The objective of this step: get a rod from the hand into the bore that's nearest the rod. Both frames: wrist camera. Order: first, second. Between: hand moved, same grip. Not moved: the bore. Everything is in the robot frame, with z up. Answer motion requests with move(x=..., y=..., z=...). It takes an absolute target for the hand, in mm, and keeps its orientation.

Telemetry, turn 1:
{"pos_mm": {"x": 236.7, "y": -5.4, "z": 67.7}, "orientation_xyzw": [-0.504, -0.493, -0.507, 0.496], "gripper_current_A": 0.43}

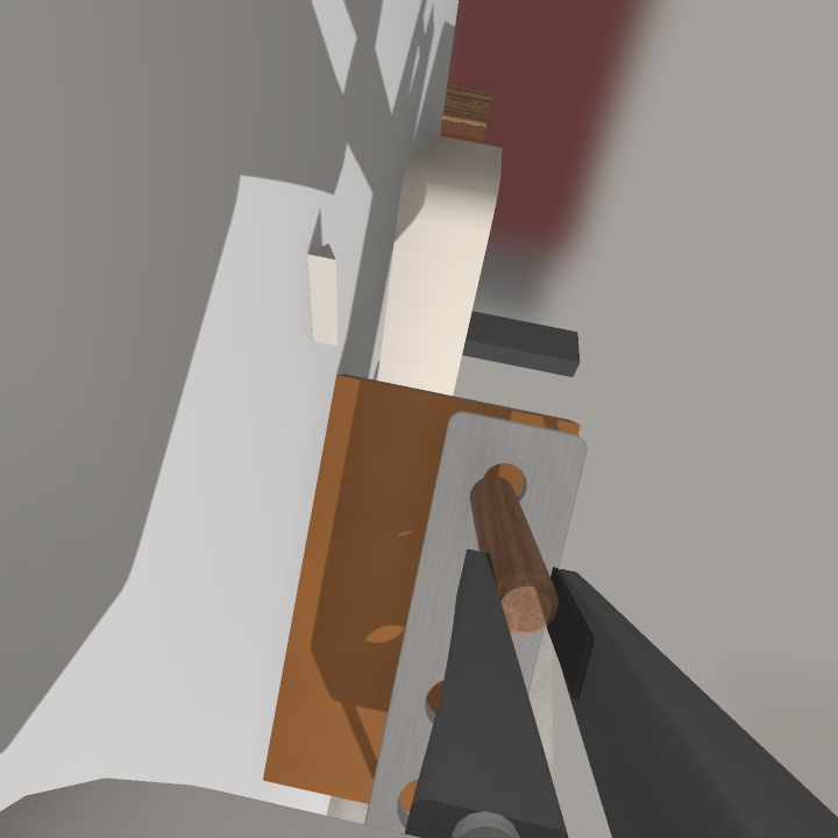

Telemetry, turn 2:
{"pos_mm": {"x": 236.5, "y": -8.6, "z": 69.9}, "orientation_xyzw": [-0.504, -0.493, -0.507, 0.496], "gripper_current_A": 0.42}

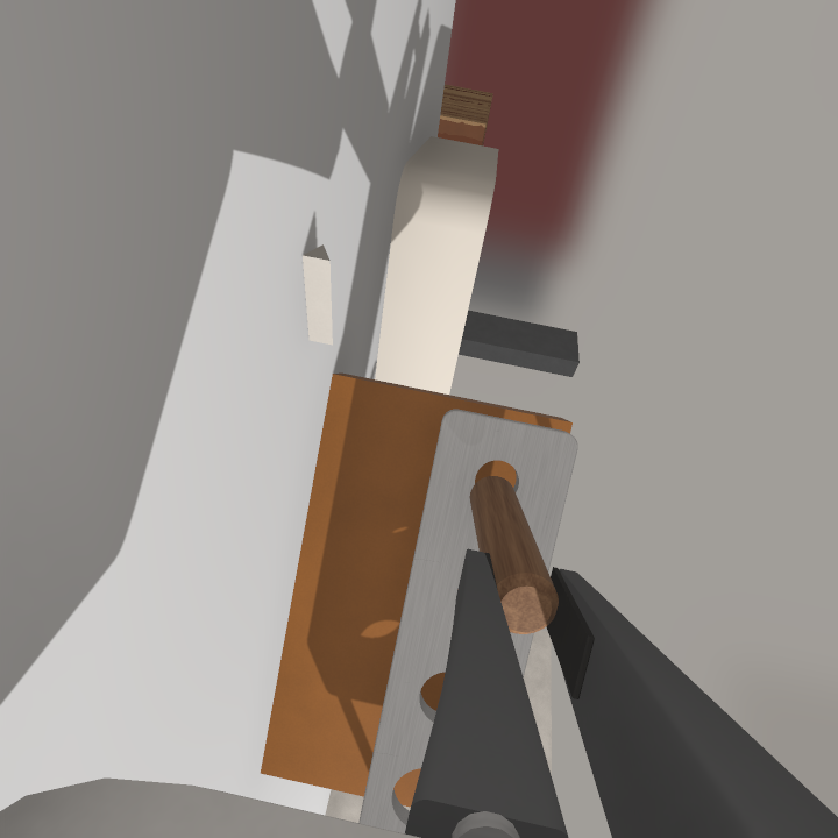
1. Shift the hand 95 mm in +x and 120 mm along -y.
move(x=331.5, y=-128.6, z=69.9)

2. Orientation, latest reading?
[-0.504, -0.493, -0.507, 0.496]

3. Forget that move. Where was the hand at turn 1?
{"x": 236.7, "y": -5.4, "z": 67.7}
